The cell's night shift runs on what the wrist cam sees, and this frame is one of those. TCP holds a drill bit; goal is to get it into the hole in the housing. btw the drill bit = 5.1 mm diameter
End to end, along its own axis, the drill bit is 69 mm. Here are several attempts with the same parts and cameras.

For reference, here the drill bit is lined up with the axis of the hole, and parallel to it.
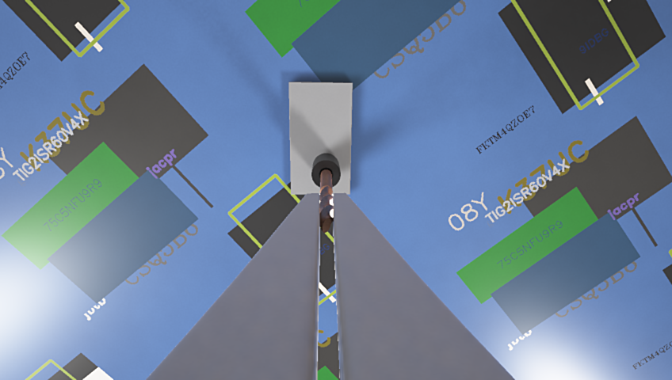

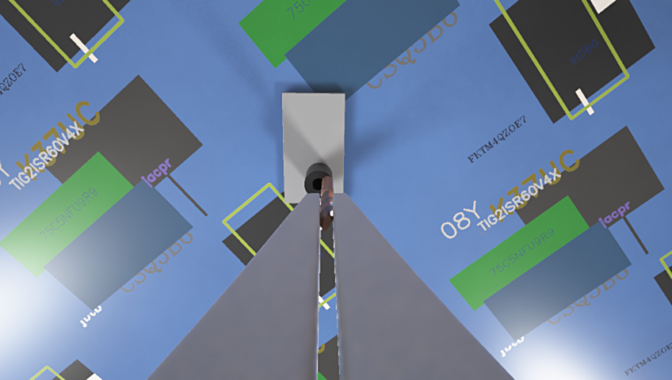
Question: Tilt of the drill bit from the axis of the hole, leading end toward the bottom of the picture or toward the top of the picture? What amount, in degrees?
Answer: down, 3°
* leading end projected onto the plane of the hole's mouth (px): x=327, y=180
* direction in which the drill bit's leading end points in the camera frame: [-0.02, -0.21, 0.98]

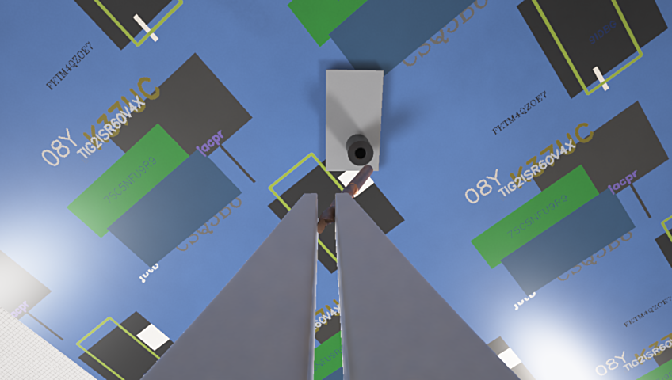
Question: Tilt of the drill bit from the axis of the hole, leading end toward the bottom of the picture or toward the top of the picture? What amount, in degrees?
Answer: down, 1°
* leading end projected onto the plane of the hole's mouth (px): x=362, y=155
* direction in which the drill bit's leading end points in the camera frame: [0.28, -0.30, 0.91]

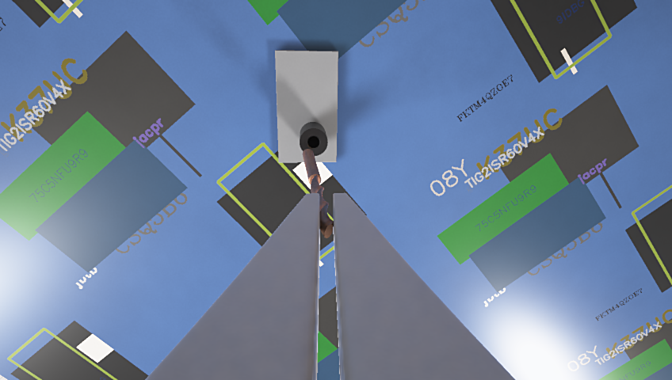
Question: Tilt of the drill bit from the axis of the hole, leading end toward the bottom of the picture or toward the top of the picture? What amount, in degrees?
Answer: up, 6°
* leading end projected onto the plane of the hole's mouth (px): x=307, y=148
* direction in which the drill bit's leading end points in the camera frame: [-0.16, -0.43, 0.89]
